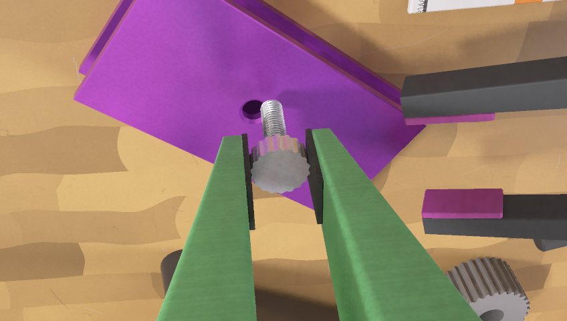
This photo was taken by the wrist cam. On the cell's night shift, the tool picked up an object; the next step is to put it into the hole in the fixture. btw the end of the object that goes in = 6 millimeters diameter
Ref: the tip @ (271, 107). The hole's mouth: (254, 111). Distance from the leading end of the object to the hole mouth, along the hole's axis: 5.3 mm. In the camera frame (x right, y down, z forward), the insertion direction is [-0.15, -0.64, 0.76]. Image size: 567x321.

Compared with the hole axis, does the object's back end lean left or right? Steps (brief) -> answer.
Tip at (271, 107)
20 mm back along its center line: (278, 157)
If it were straight, that would be at (282, 154)
The difference has a component of 4.8 px left
At about 4.11 px/mm, that's 4.8 / 4.11 = 1.2 mm
Its back end leans asin(1.2 / 20) = 3° that way, so its tip points right
Answer: left
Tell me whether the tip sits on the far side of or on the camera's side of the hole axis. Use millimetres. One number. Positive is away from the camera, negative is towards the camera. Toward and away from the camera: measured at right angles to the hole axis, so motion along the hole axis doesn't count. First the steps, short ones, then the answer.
Tip at (271, 107), hole at (254, 111)
Gap along the axis ≈ 5.3 mm
Pushed straight in, it lands at (268, 96)
Its miss has a component of 11.6 px towards the camera
Scale that way ≈ 2.96 px/mm
Offset = 11.6 / 2.96 = 3.9 mm
Answer: -3.9
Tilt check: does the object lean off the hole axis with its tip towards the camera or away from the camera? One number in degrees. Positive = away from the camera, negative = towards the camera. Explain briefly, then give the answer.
If it were straight, the object would be seen about 36° from end-on
It's seen about 37° from end-on
Its back end leans 37 - 36 = 1° away from the camera, so its tip points towards the camera
Answer: -1
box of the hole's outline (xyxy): [242, 102, 266, 121]
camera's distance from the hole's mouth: 17.0 cm
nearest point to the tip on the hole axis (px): (256, 123)
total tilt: 4°
